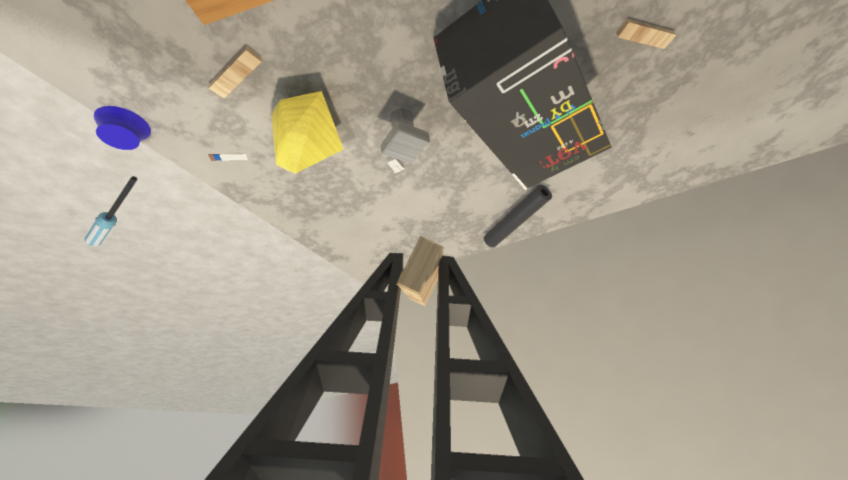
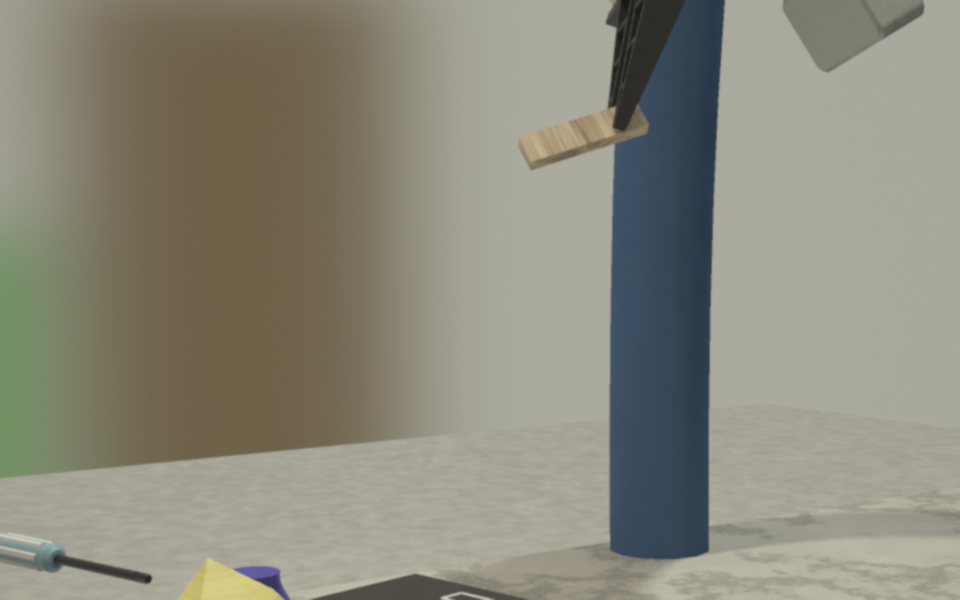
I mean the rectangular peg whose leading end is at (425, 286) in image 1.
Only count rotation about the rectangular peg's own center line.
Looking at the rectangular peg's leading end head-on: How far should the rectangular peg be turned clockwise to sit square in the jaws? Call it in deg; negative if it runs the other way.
22
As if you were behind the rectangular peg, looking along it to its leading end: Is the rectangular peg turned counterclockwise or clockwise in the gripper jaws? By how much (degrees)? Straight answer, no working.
22° clockwise
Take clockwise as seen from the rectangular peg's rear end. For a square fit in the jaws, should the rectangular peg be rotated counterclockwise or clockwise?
counterclockwise
